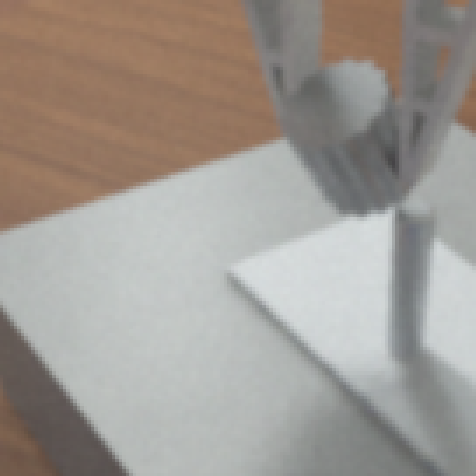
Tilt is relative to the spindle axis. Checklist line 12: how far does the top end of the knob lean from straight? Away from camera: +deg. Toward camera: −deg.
-18°
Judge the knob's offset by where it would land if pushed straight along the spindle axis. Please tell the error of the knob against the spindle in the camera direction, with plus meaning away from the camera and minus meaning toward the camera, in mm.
+2.2 mm
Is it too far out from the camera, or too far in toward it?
Too far out from the camera, 2.2 mm.
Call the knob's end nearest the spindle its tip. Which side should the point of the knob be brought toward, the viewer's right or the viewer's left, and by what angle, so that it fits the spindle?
The viewer's left, 22°
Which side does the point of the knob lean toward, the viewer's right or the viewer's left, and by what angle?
The viewer's right, 22°
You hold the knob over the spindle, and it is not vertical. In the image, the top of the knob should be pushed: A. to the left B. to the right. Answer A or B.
B
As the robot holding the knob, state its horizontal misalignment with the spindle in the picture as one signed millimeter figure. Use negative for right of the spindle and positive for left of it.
+7.4 mm
